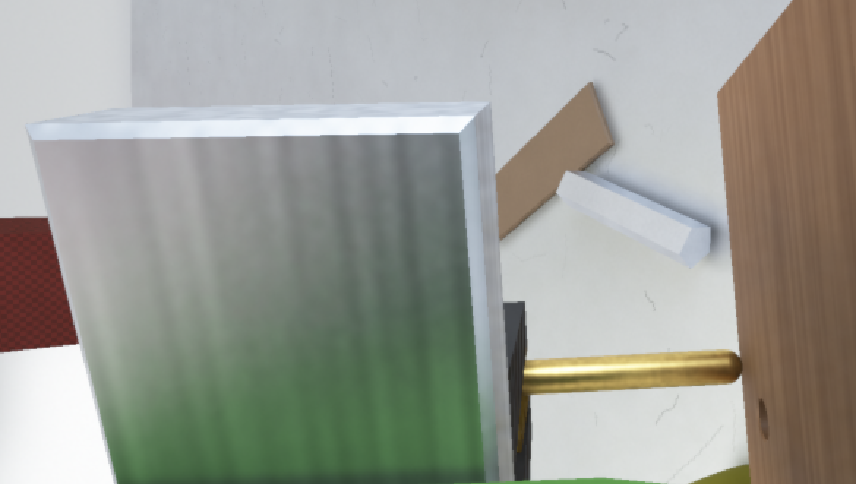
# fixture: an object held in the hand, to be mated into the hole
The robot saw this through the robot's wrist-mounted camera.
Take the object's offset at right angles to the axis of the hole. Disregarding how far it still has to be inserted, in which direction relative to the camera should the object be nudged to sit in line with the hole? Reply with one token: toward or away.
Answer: toward
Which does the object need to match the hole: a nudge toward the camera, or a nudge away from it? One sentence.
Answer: It needs a nudge toward the camera.
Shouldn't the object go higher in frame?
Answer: No
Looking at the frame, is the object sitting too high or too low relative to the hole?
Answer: Too high
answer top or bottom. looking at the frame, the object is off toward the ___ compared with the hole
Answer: top
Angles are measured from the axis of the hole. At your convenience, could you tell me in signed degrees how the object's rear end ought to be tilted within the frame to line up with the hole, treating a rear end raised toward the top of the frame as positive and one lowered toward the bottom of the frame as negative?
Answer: -2°
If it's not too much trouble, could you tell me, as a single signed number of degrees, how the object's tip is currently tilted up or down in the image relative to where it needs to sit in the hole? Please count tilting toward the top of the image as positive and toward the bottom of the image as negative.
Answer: -2°
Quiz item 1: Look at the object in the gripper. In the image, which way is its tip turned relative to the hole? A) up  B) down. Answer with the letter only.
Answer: B
